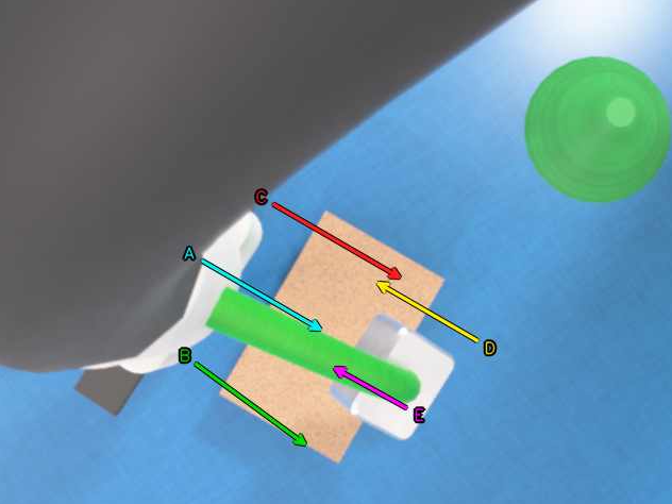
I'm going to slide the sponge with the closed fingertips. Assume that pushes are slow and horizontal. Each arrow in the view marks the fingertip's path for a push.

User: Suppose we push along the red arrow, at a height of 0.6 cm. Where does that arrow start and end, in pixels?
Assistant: From (273, 204) to (398, 277)

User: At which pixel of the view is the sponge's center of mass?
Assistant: (332, 335)

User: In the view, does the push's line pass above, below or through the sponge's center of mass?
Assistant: Above it

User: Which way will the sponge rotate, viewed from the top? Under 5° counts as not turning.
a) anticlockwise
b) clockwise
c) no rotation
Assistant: b
